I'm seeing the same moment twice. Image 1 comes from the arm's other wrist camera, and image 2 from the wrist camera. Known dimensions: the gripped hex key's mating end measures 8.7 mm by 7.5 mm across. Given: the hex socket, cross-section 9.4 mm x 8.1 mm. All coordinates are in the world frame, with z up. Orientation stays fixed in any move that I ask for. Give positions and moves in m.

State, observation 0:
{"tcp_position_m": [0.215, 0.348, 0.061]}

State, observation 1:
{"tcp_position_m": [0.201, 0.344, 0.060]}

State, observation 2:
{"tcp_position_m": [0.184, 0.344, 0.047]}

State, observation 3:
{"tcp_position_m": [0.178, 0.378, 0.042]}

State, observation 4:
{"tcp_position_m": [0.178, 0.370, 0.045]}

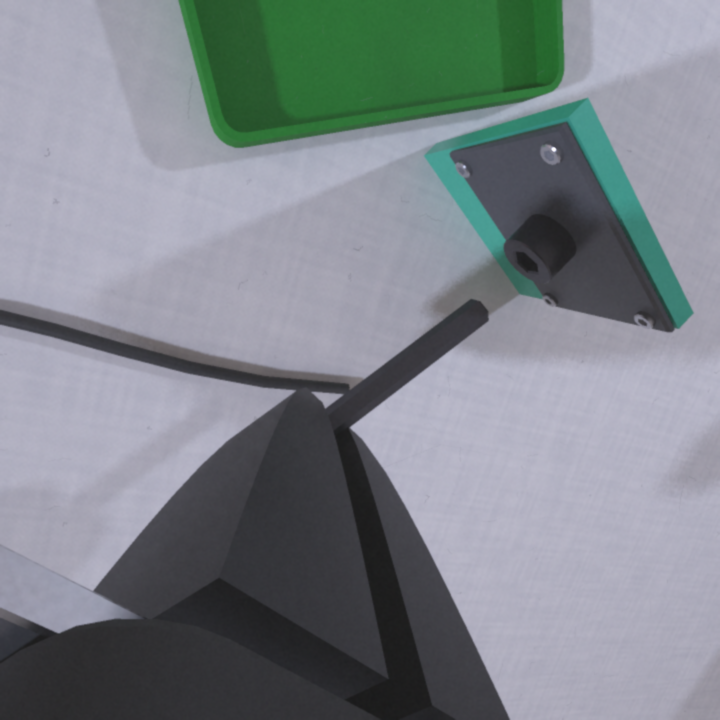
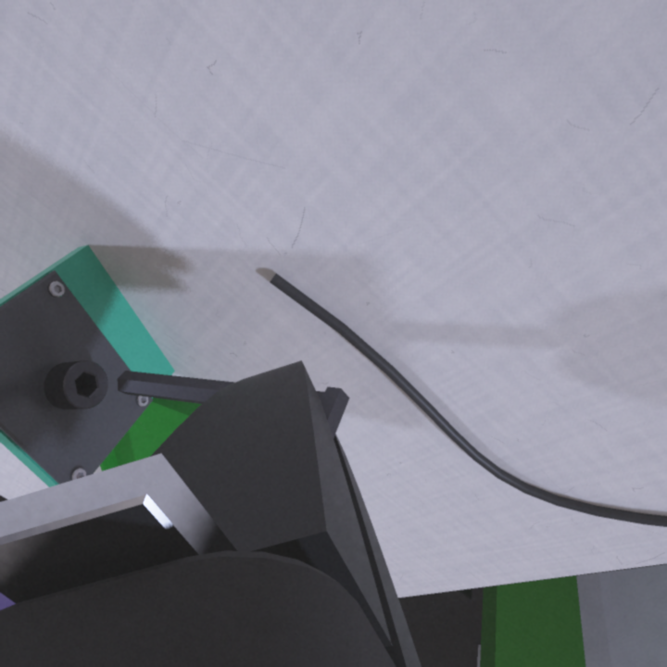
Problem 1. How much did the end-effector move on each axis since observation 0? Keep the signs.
[-0.037, 0.022, -0.016]
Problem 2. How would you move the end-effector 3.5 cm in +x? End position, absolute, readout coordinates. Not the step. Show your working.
Now at [0.178, 0.370, 0.045]
Move by [0.035, 0.000, 0.000]
x: 0.178 + 0.035 = 0.213
y: 0.370 + 0.000 = 0.370
z: 0.045 + 0.000 = 0.045
Answer: [0.213, 0.370, 0.045]
